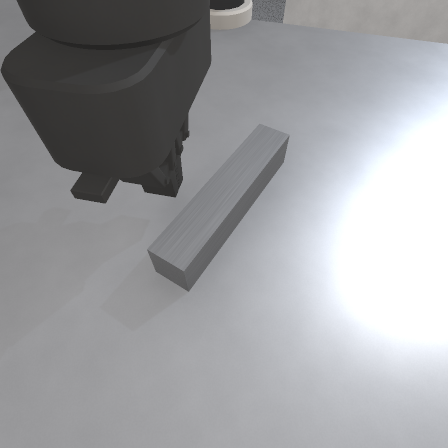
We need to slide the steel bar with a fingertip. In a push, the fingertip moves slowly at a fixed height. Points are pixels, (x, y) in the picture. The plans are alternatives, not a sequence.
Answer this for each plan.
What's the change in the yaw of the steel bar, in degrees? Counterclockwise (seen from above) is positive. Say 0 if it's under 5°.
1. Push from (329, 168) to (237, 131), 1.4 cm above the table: 34
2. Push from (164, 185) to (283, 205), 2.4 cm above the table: 42
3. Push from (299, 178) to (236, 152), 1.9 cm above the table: 31
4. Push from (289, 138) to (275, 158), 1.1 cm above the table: 0
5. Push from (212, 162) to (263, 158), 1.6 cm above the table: -21
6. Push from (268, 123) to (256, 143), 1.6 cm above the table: 0
